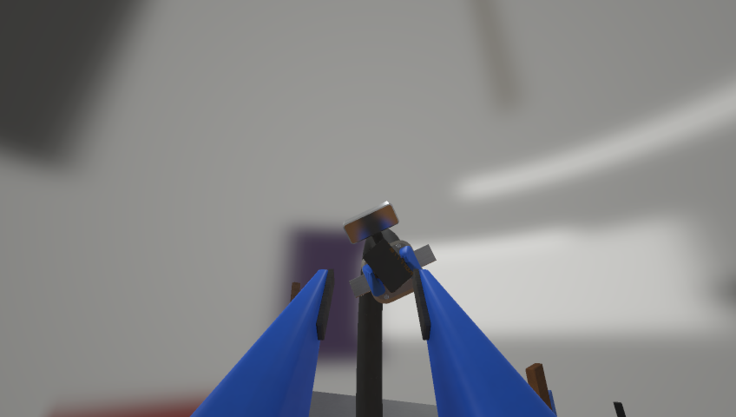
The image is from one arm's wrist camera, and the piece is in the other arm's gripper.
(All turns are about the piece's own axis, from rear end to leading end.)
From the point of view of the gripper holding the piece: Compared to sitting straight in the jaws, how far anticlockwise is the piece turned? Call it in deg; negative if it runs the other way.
-15.2

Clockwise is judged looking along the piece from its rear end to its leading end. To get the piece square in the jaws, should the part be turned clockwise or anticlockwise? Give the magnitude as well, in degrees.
15.2° anticlockwise
